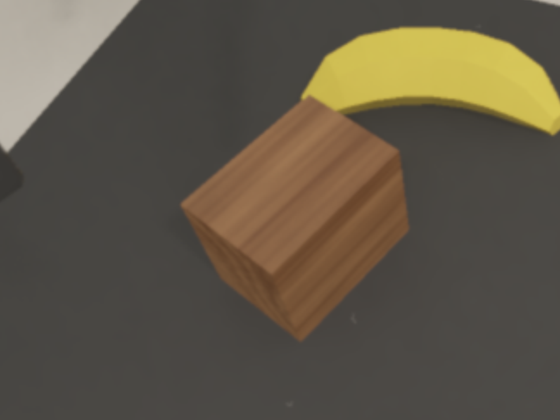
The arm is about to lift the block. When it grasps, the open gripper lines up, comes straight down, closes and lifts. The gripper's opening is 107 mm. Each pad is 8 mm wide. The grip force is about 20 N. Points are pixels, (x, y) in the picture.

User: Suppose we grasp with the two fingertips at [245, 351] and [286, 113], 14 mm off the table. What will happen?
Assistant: It slips out as the fingers close.
